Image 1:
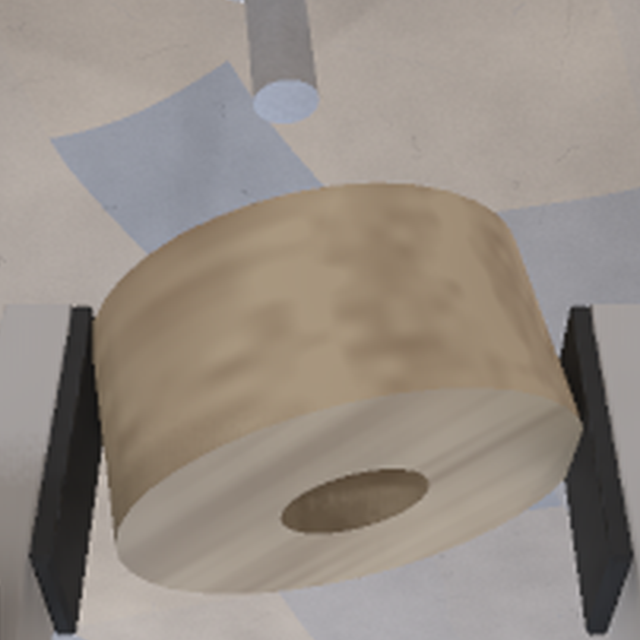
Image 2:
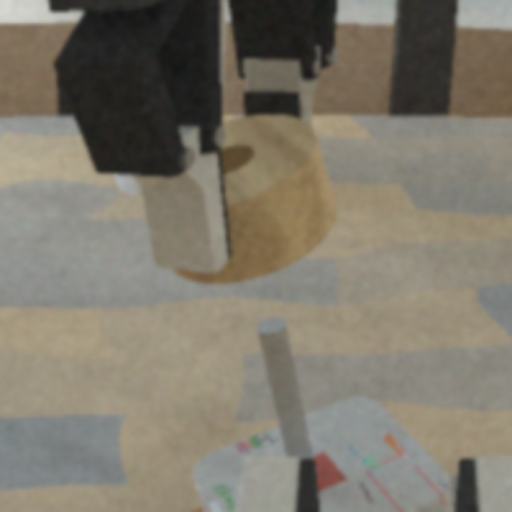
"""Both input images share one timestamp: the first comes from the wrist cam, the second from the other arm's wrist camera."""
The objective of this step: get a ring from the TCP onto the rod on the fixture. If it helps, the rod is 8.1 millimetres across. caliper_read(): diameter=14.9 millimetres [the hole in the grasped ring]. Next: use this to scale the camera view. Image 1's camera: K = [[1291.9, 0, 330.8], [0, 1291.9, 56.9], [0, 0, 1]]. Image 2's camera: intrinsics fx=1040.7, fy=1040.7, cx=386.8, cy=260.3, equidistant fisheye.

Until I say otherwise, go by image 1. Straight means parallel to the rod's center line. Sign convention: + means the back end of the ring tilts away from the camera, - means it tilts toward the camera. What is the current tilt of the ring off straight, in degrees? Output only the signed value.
+4.0
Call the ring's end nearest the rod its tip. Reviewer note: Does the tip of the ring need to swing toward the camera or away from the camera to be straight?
The tip needs to swing 4.0° away from the camera.
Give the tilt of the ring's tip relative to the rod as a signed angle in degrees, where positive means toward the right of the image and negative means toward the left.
-6.3°
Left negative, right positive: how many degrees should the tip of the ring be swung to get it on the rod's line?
6.3°
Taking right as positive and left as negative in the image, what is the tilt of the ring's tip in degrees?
-6.3°
